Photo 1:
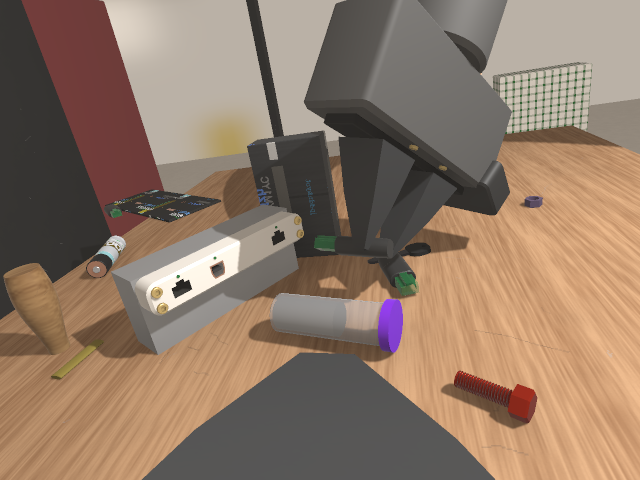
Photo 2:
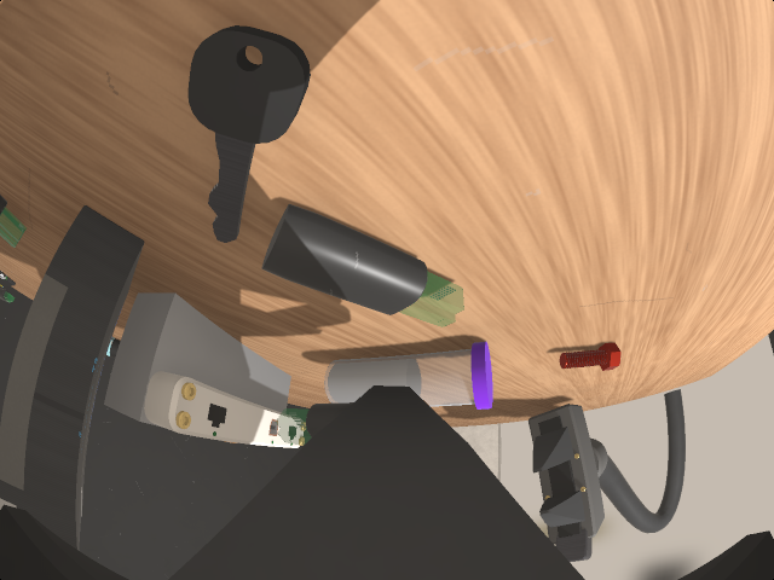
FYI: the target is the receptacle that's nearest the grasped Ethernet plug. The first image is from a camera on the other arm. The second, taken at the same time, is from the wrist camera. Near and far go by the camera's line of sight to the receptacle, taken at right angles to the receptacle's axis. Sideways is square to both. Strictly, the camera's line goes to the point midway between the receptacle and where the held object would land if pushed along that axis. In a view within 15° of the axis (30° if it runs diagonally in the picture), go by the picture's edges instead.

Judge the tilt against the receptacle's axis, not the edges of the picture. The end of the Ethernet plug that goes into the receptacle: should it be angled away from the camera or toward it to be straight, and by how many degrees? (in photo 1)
Away from the camera, 19°
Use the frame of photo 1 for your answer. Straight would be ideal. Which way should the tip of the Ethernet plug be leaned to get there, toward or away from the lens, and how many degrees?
Away from the lens, 19°
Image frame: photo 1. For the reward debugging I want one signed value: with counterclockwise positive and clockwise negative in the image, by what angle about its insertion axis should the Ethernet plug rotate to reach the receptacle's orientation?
35°
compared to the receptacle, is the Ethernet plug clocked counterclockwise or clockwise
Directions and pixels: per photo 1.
clockwise
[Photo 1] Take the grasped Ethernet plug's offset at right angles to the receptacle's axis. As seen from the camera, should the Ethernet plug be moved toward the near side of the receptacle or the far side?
near
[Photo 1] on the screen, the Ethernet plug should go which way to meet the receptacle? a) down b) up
a
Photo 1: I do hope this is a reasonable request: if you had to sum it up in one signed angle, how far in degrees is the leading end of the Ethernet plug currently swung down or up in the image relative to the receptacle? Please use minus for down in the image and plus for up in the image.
-8°
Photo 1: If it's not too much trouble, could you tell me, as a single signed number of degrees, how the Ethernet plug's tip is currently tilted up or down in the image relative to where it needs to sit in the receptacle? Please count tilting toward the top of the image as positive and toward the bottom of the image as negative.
-8°
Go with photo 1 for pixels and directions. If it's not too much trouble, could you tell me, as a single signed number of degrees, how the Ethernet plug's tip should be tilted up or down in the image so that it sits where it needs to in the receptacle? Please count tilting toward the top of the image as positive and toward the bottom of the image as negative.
+8°
